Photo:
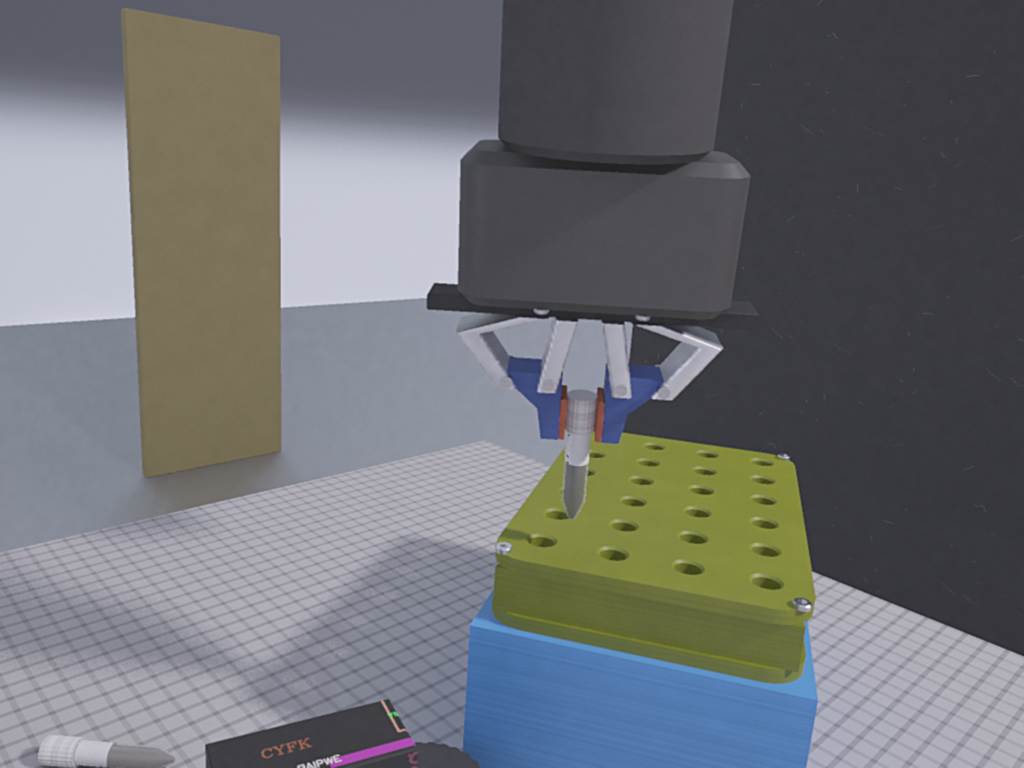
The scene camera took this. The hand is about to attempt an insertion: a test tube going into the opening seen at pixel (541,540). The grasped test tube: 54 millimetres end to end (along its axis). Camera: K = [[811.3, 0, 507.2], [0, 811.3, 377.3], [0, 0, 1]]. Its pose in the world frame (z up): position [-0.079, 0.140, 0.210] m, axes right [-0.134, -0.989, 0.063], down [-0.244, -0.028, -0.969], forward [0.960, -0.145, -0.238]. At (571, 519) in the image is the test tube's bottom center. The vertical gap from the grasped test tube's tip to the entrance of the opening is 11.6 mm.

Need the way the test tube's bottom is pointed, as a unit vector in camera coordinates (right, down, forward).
[-0.04, 0.93, 0.38]
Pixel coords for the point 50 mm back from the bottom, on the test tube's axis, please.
(581, 404)
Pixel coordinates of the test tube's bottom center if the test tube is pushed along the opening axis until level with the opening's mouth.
(569, 545)
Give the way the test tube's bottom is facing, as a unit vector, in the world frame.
[0.14, -0.04, -0.99]
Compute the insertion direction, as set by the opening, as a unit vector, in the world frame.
[0.00, 0.00, -1.00]
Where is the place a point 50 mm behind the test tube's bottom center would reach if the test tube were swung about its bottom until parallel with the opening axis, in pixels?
(582, 398)
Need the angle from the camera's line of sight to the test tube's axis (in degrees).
58°
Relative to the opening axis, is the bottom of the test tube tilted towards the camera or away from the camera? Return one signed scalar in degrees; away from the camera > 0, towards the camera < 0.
8
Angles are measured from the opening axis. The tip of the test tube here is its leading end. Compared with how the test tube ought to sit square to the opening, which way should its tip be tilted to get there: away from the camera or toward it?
Toward it
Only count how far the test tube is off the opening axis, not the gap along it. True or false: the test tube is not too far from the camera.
True
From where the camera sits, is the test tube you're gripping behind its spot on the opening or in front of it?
In front
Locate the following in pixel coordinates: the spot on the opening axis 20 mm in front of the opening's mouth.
(545, 494)
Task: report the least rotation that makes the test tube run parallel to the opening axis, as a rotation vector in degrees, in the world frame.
[2, 8, 0]
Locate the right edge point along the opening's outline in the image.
(554, 541)
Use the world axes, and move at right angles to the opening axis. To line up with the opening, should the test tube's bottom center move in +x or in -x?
+x
